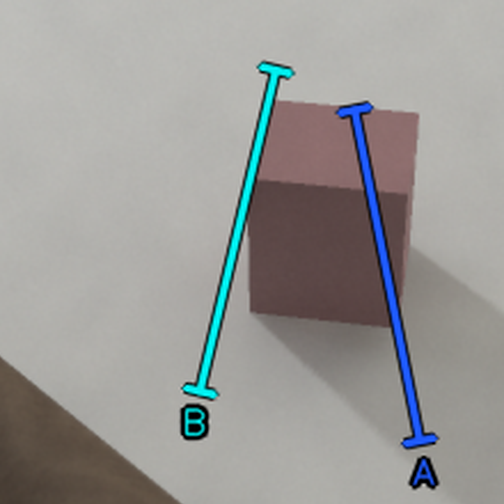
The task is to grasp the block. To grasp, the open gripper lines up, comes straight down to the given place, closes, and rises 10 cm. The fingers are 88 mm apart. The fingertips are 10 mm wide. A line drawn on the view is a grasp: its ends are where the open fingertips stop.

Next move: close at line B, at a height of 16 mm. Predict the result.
It's held firmly, and lifts cleanly.
